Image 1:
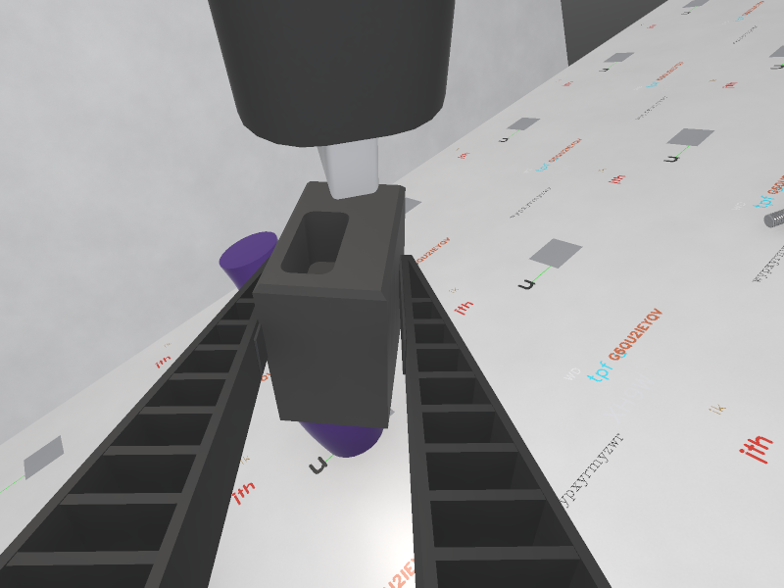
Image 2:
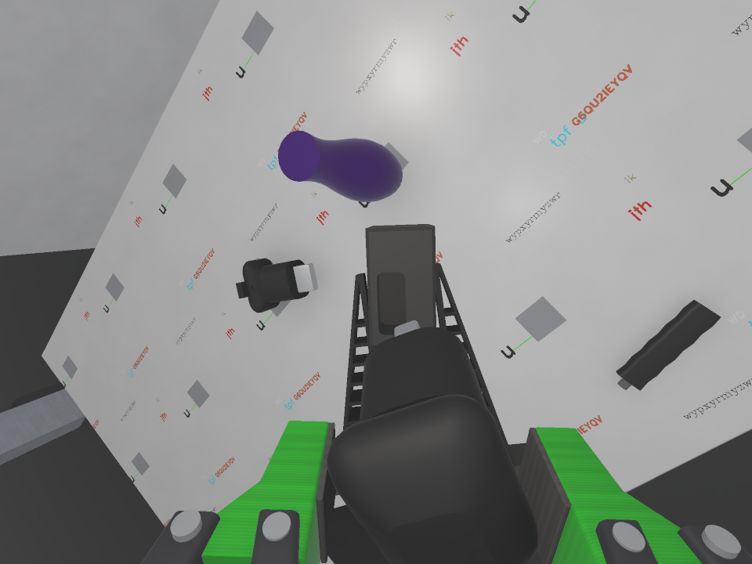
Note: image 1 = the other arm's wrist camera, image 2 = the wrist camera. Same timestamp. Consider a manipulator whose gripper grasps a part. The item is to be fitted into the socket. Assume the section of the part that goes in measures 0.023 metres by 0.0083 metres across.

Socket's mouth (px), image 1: [317, 239]
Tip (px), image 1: [342, 156]
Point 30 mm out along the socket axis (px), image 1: [303, 108]
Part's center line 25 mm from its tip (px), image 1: [330, 14]
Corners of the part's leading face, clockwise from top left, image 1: [310, 124], [350, 118], [378, 192], [333, 200]
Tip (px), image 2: [417, 348]
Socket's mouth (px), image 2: [391, 304]
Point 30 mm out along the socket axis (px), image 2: [389, 324]
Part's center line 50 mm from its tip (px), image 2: [434, 474]
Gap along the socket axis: 25 mm
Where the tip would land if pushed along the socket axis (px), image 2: [414, 327]
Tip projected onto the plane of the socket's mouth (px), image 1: [349, 267]
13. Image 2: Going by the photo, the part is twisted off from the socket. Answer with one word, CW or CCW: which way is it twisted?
CCW
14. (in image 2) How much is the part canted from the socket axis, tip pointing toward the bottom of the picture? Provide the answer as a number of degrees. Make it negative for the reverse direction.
-15
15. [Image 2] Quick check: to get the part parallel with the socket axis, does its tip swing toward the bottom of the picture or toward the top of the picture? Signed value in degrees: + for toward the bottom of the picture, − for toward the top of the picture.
+15
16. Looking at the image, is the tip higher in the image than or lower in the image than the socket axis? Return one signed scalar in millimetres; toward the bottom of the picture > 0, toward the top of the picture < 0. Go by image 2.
+10
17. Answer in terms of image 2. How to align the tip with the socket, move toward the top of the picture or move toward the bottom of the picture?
Up
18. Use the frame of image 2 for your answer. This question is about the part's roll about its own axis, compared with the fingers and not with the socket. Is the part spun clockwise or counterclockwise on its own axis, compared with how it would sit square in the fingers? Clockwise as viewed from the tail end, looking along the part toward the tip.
Counterclockwise
